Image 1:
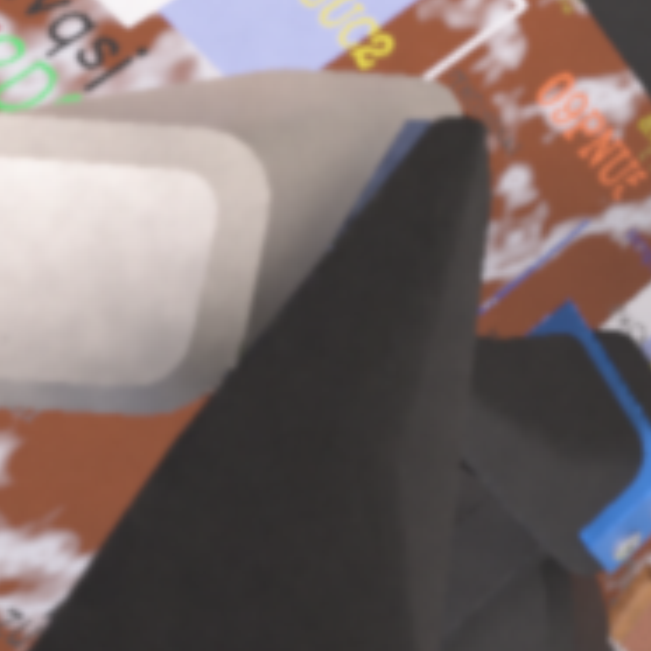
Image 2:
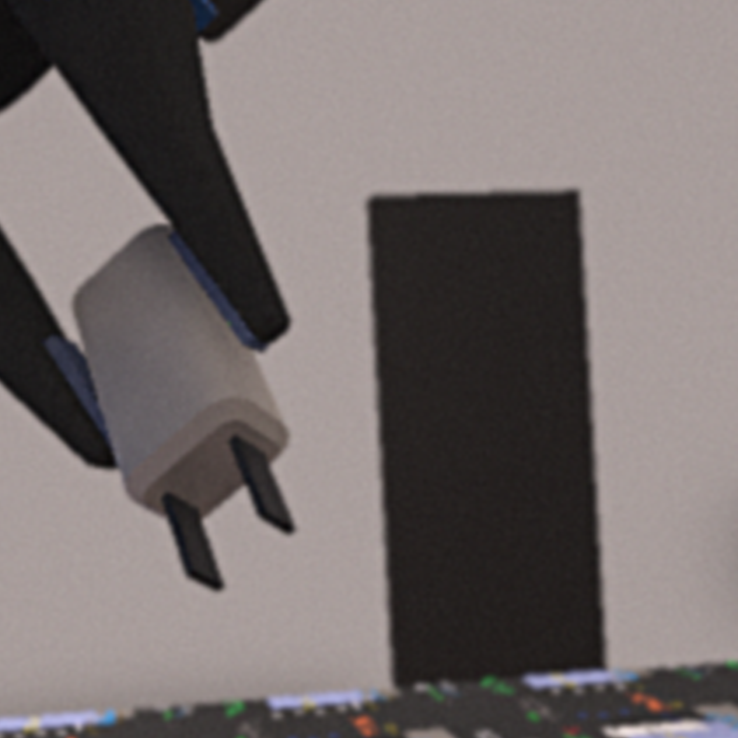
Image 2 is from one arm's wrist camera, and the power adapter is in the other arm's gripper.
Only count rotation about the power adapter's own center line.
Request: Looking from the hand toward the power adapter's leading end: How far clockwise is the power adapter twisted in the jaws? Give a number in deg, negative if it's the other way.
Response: 4

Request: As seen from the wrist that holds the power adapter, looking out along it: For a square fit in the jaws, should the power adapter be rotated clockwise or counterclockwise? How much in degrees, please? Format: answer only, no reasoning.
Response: Counterclockwise, 4°

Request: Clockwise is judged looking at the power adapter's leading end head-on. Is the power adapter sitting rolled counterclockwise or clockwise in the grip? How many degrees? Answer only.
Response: Counterclockwise, 4°
